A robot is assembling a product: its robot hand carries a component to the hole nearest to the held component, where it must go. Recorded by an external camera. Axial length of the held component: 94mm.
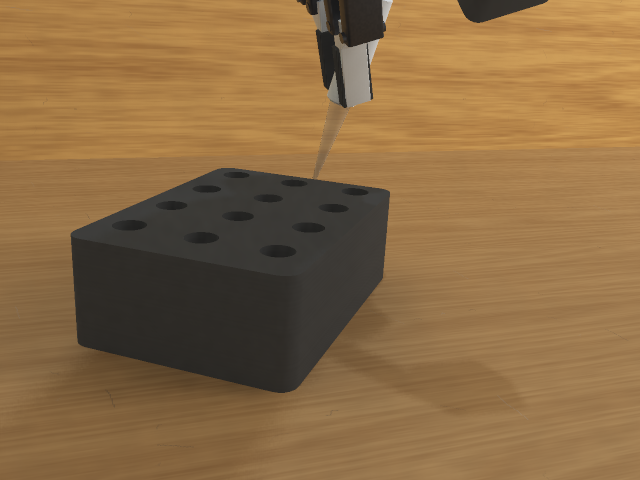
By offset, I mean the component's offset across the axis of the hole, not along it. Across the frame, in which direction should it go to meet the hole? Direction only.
left
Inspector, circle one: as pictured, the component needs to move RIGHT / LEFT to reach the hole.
Left
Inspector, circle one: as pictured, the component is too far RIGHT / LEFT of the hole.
Right
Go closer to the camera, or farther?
Closer.
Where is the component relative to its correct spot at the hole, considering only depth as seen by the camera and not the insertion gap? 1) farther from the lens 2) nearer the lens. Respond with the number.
1
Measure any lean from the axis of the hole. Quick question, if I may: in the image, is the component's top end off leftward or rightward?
It is off 15° rightward.
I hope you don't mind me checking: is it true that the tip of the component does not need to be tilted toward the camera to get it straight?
No
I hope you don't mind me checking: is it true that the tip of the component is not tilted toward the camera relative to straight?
Yes
